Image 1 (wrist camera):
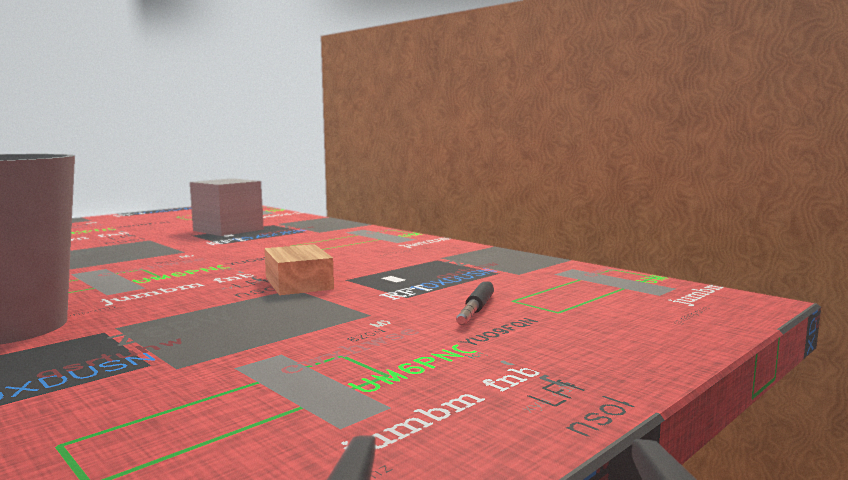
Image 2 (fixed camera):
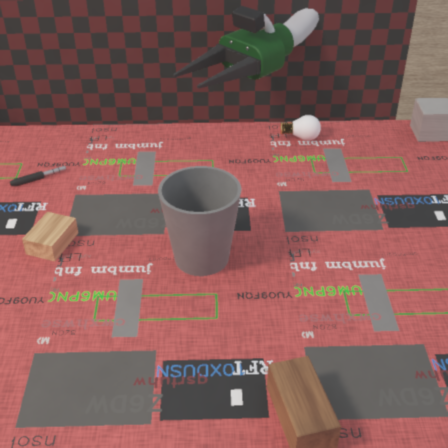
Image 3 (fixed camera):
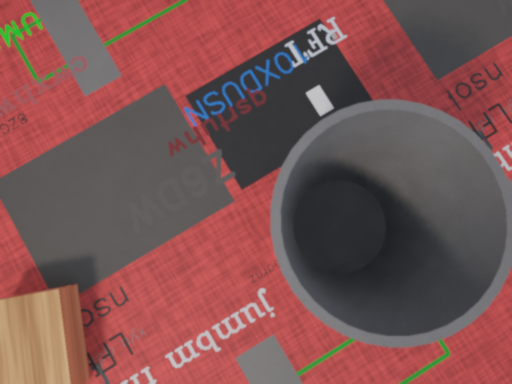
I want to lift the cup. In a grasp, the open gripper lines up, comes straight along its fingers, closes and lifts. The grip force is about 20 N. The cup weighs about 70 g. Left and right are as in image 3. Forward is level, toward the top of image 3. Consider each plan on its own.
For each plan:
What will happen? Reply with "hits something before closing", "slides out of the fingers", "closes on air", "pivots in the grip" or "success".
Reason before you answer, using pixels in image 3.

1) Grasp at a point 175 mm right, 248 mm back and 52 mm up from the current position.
Open fingertips: [304, 147] and [449, 186]
Their height above the table: 102 mm
Way in: clear.
Between the pads: nothing. They close 9 mm to the side of it.
Answer: closes on air

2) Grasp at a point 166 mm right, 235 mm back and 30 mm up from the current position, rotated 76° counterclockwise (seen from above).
Open fingertips: [302, 196] and [361, 88]
Their height above the table: 80 mm
Way in: a finger hits the cup at [280, 183].
Answer: hits something before closing
